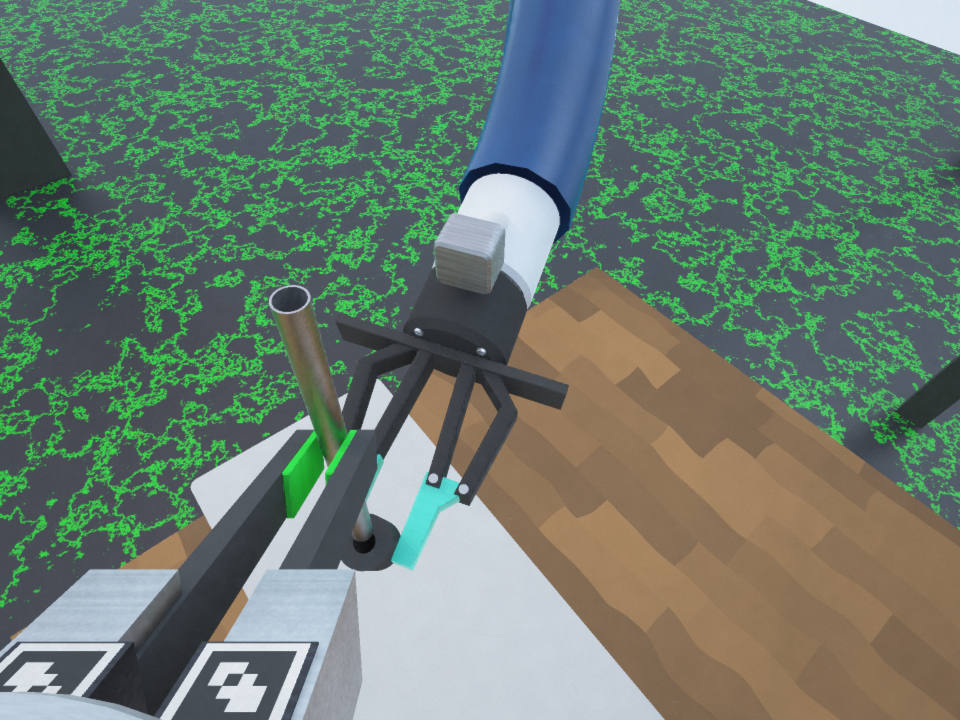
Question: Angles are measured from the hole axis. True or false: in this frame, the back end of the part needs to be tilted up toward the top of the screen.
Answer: False
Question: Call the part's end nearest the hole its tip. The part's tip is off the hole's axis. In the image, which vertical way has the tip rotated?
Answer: Down
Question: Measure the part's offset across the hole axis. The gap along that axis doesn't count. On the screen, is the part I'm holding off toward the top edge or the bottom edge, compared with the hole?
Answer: top
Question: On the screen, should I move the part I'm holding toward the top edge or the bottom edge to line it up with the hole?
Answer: bottom
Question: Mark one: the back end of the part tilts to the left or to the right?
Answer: right
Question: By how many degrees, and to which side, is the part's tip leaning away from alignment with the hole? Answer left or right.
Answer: 3 degrees, left
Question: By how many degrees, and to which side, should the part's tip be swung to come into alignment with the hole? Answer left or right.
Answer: 3 degrees, right
